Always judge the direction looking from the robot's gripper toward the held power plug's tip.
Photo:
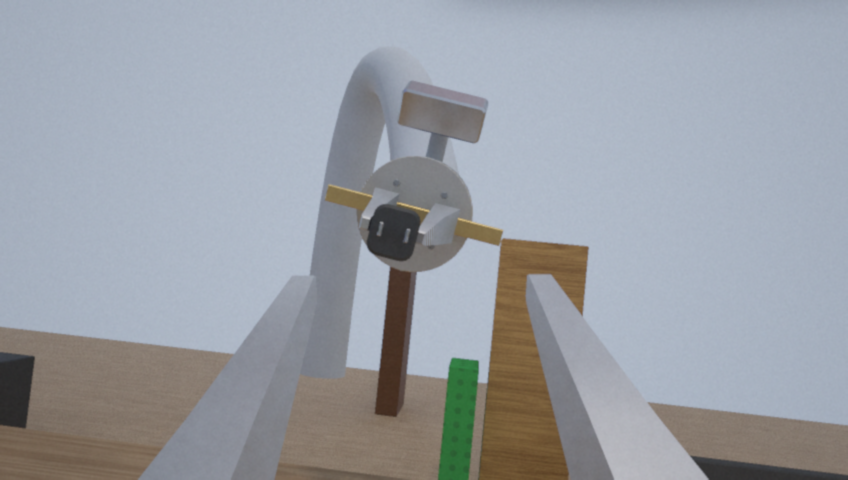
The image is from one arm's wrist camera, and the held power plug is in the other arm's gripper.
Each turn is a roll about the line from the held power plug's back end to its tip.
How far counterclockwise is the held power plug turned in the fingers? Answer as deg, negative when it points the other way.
0
